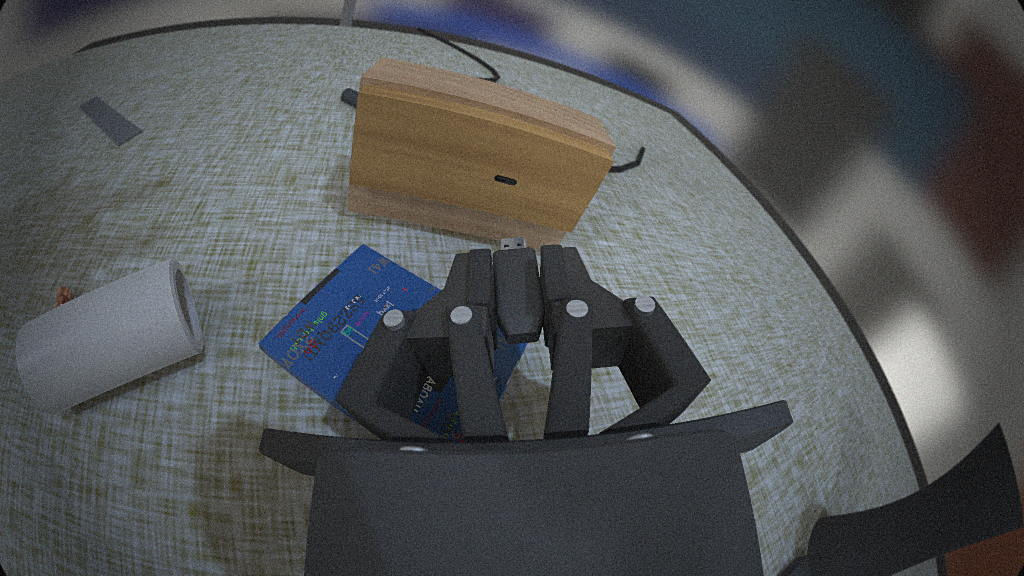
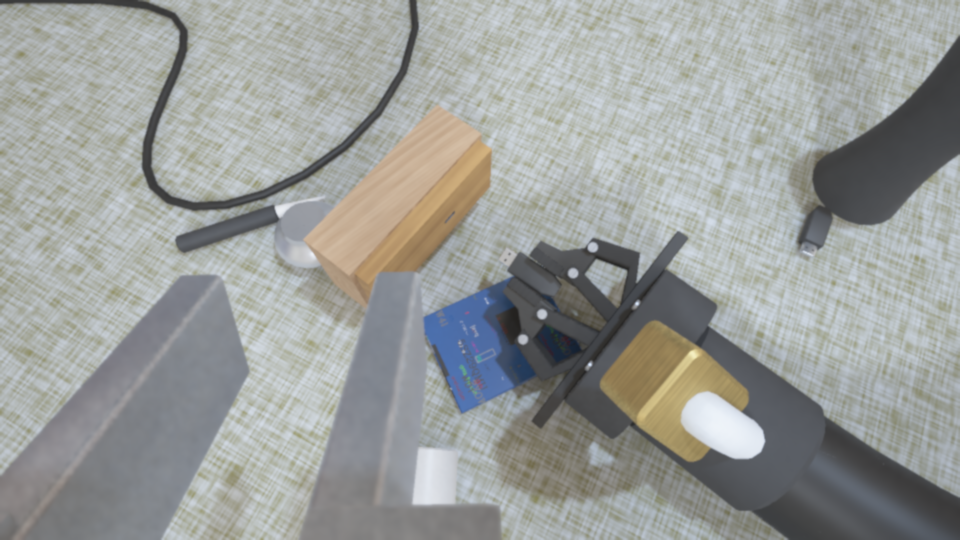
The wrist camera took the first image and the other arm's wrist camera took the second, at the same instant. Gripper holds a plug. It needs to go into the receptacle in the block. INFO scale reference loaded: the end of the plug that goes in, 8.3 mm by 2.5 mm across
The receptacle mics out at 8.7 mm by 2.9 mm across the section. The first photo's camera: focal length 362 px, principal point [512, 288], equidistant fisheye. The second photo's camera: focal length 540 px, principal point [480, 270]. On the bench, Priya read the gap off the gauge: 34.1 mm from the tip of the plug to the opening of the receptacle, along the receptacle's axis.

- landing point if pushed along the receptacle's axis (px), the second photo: [449, 216]
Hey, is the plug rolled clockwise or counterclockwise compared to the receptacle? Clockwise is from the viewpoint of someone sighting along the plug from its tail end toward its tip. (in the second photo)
counterclockwise
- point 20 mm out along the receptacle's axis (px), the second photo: [480, 238]
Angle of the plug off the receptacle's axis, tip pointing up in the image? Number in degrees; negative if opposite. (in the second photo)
-1
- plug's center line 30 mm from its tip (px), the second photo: [552, 287]
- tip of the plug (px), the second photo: [502, 253]
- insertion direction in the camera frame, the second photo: [-0.79, -0.57, 0.22]
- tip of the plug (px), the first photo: [512, 240]
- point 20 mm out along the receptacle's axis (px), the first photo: [508, 213]
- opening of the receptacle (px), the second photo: [449, 217]
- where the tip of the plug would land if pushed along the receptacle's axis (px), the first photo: [506, 178]
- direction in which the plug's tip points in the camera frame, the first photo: [-0.08, -0.78, 0.62]
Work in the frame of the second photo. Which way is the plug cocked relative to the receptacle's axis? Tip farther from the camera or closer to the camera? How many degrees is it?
closer, 2°
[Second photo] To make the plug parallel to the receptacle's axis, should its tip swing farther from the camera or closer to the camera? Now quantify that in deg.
farther, 2°
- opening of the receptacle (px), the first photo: [505, 180]
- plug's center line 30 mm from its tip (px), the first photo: [522, 326]
